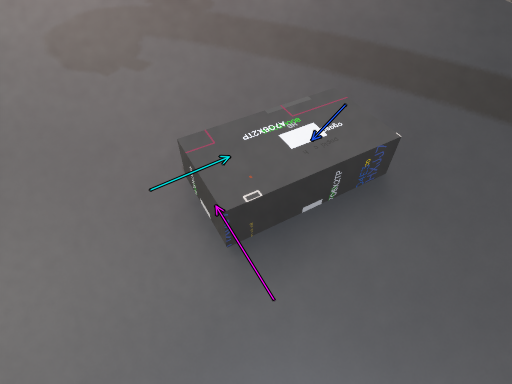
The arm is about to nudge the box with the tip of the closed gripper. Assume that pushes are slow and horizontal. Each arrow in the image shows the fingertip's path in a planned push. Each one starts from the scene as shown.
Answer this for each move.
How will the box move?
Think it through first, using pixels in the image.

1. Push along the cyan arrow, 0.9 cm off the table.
Center of mass: [287, 157]
Path: [150, 189] to [229, 157]
Looking along the push, its line passes 2.3 cm left of the center of mass.
Pushing on the left turns it clockwise.
Answer: It slides, and turns clockwise by about 15° (seen from above).

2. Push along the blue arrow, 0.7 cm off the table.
Center of mass: [287, 157]
Path: [345, 105] to [312, 139]
The line of the push goes through the center of mass.
That leaves almost no lever to turn it.
Answer: It slides along with almost no turn.
